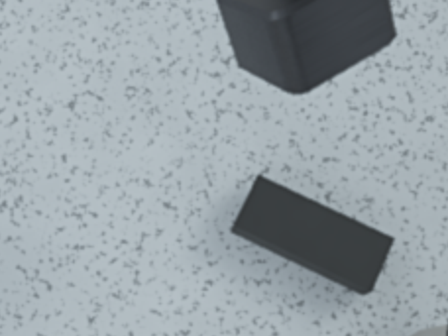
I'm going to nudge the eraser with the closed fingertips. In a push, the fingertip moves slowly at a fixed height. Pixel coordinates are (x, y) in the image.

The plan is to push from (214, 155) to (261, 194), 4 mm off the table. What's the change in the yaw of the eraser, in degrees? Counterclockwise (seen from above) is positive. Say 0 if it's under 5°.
0
